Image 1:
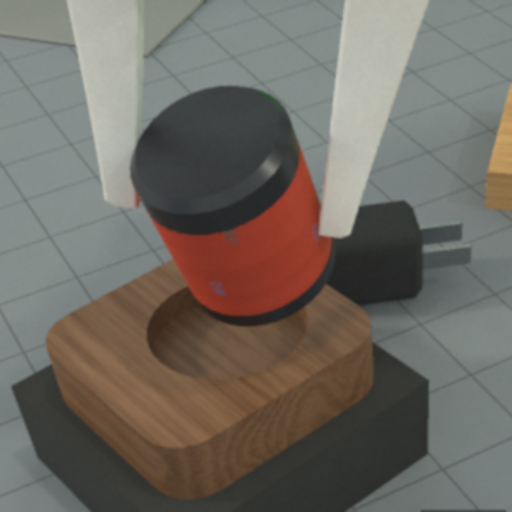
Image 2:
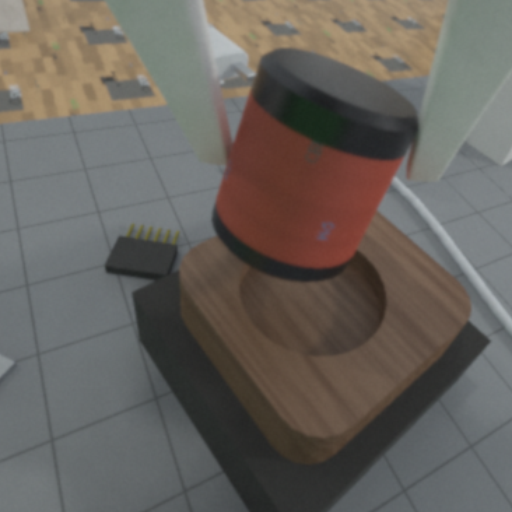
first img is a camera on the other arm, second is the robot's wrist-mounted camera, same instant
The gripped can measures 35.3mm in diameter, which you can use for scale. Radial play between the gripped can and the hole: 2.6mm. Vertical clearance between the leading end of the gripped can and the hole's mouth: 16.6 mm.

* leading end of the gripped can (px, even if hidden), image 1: (265, 271)
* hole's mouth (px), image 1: (226, 325)
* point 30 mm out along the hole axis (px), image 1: (210, 222)
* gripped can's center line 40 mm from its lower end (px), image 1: (208, 145)
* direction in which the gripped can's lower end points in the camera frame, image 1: [0.24, 0.45, 0.86]
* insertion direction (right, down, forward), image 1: [0.06, 0.66, 0.75]
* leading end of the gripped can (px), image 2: (281, 237)
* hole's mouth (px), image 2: (314, 287)
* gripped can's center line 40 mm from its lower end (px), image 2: (343, 86)
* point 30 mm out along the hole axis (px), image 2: (338, 209)
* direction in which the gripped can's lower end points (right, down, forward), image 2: [-0.37, 0.80, 0.47]
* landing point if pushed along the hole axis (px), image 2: (273, 278)
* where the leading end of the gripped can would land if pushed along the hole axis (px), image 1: (272, 326)
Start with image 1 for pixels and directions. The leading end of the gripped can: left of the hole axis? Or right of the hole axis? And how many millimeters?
right, 11.1 mm
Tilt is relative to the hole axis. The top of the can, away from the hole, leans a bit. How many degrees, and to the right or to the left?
13° to the left
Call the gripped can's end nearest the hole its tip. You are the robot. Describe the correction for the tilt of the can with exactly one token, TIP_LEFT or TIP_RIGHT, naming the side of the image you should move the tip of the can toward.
TIP_LEFT
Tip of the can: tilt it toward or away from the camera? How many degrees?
Toward, 11°
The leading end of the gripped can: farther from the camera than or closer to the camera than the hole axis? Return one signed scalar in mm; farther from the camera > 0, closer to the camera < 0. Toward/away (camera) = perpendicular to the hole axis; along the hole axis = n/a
-2.9
